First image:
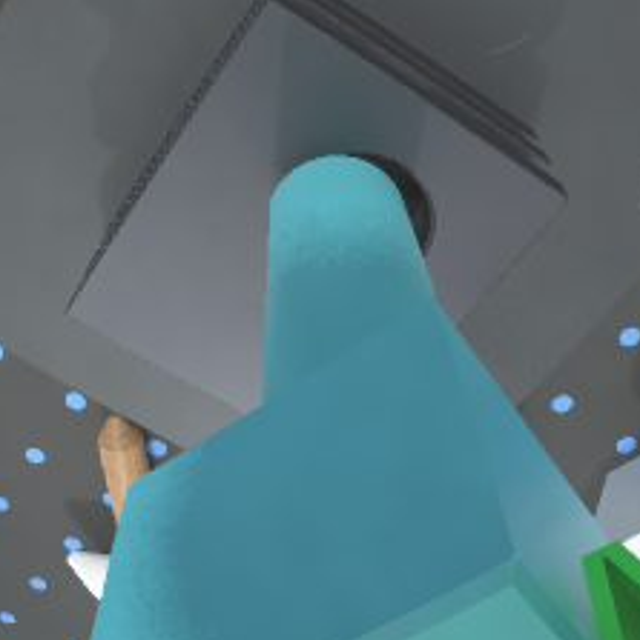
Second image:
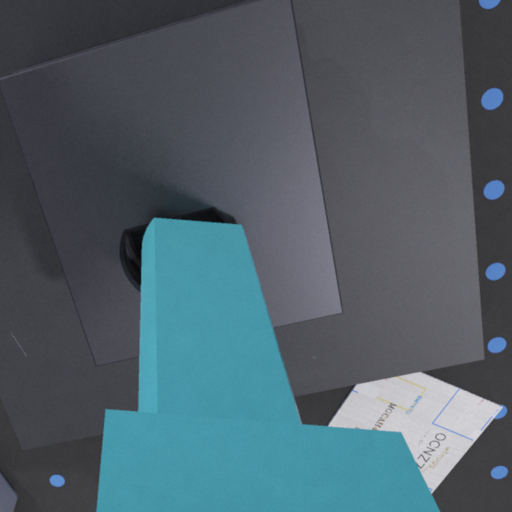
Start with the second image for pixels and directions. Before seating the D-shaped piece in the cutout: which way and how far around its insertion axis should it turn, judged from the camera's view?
counterclockwise 20°

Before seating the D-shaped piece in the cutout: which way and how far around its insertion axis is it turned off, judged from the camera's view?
clockwise 20°

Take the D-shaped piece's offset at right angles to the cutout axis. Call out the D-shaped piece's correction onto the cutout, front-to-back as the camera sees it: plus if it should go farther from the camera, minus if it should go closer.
+1.7 mm

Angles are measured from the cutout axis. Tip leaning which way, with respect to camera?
Toward the camera.

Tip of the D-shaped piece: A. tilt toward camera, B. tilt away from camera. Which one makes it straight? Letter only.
B

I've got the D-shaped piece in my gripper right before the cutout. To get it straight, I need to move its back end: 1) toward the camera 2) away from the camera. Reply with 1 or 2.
1

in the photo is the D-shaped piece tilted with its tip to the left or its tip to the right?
left

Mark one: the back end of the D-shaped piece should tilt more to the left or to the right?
left

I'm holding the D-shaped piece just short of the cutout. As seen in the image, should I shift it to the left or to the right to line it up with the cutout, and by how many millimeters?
To the left, 4.1 mm

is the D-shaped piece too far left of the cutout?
no

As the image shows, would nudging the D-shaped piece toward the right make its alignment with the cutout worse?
Yes
